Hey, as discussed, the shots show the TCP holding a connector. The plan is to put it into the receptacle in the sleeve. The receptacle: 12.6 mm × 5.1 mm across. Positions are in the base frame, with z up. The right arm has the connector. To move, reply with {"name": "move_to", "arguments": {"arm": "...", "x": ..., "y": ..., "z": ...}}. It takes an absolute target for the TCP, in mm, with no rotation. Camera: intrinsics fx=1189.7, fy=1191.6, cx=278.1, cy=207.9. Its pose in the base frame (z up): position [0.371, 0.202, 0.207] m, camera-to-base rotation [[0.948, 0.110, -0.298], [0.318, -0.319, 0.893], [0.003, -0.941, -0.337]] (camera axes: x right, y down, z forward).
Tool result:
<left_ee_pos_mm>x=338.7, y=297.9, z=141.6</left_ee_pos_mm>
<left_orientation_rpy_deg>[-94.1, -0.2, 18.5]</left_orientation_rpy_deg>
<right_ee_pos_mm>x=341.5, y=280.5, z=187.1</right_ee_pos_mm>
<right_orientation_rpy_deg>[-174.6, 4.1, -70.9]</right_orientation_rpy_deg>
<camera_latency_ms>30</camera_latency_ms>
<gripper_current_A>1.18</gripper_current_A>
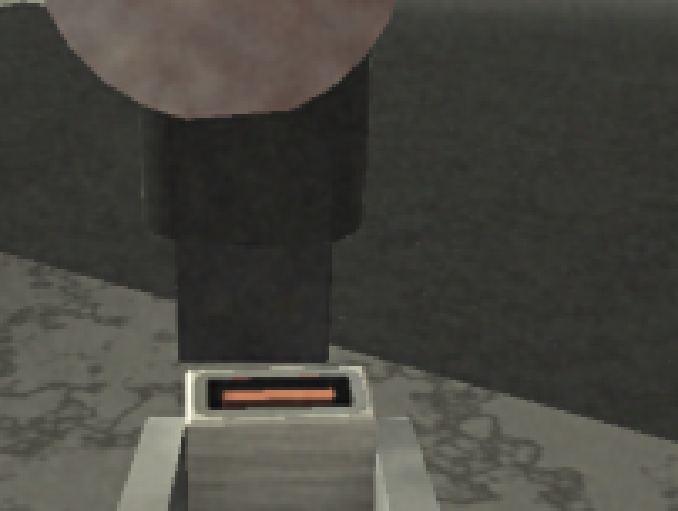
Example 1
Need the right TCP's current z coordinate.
187.1 mm
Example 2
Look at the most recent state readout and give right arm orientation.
[-174.6, 4.1, -70.9]
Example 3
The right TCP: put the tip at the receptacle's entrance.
{"name": "move_to", "arguments": {"arm": "right", "x": 342.1, "y": 285.5, "z": 180.6}}
